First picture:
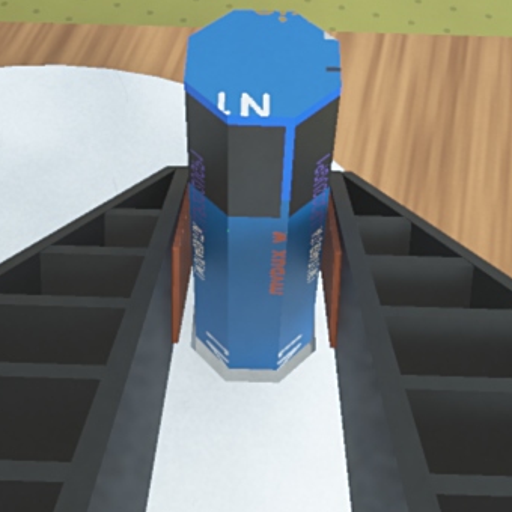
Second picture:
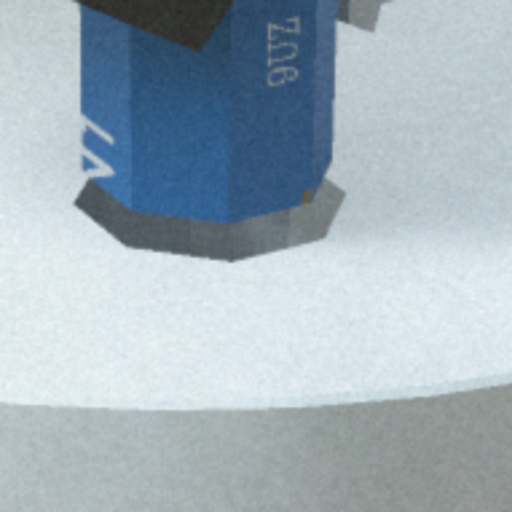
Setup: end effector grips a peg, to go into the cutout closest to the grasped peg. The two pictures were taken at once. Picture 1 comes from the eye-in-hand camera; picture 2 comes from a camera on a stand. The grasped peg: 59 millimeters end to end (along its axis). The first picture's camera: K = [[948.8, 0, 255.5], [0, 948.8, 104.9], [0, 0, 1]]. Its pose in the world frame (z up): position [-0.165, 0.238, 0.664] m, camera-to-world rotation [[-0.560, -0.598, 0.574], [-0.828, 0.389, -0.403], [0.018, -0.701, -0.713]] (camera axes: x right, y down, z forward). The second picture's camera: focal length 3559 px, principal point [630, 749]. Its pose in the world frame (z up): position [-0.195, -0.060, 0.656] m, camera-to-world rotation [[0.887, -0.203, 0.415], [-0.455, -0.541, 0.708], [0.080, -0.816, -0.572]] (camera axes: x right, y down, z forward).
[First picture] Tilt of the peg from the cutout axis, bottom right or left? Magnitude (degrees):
0°
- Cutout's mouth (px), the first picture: [253, 325]
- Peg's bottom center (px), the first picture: [254, 317]
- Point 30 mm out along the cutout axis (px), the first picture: [257, 217]
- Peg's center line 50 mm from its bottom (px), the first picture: [261, 111]
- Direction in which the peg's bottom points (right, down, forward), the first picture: [-0.02, 0.70, 0.72]
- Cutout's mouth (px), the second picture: [210, 198]
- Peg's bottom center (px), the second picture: [208, 166]
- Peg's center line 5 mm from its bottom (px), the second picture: [208, 110]
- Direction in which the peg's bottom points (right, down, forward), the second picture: [-0.08, 0.82, 0.57]
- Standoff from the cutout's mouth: 0.29 cm
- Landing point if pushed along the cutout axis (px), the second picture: [207, 198]
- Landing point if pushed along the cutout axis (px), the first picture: [254, 327]
